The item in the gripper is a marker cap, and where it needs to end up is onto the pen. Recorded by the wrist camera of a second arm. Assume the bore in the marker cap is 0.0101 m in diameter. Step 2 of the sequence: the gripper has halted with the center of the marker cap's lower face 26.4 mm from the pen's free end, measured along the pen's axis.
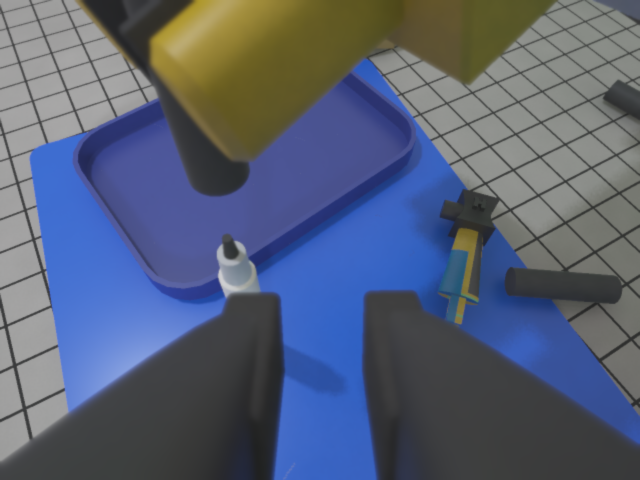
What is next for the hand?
Move the marker cap 2 mm to the left and 1 mm further from the camera. Then slide it straight on.
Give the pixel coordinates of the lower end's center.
(218, 172)
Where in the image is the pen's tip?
(226, 237)
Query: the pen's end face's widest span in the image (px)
10
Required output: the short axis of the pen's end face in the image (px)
8
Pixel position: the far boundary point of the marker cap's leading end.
(212, 150)
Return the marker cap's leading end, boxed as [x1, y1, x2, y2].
[187, 149, 249, 197]
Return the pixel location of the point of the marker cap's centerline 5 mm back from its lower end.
(214, 156)
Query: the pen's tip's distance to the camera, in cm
11.9 cm
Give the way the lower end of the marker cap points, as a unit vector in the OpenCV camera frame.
[-0.02, 0.51, 0.86]
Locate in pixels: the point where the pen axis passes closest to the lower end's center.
(207, 170)
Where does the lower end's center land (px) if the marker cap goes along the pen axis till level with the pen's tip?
(236, 239)
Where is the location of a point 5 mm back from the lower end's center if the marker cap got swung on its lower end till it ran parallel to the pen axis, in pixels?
(214, 156)
